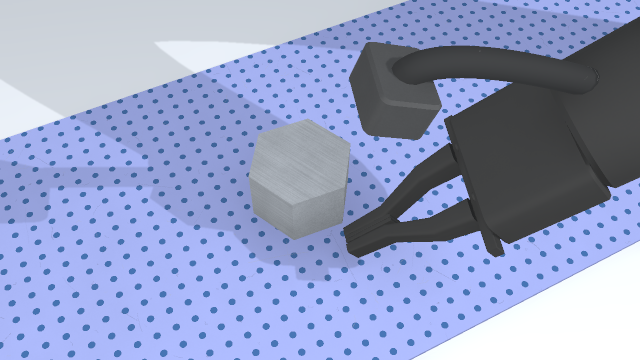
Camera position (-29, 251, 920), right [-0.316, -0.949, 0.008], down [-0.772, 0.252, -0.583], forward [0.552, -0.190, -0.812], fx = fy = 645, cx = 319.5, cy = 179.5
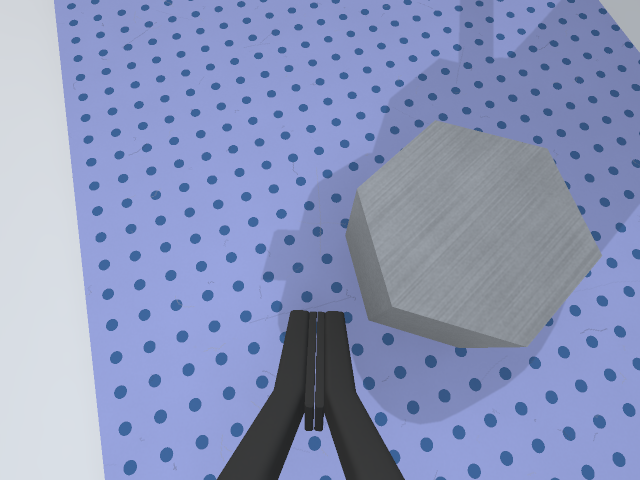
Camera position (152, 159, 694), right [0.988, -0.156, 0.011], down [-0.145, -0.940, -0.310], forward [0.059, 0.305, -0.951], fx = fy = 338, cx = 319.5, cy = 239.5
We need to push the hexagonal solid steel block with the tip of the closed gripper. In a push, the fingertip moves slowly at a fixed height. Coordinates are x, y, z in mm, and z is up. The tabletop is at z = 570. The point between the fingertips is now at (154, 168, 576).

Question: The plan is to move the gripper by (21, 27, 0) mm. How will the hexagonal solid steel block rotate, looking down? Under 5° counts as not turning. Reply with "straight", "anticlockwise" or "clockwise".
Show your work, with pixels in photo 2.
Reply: The push goes from (316, 323) to (362, 241).
In photo 2, it goes mostly up.
The center of mass is at (448, 243). Projected to the push's height, it's at (434, 254).
The push's line passes left of the center of mass.
Pushing up, left of the center of mass, turns it clockwise.
Answer: clockwise
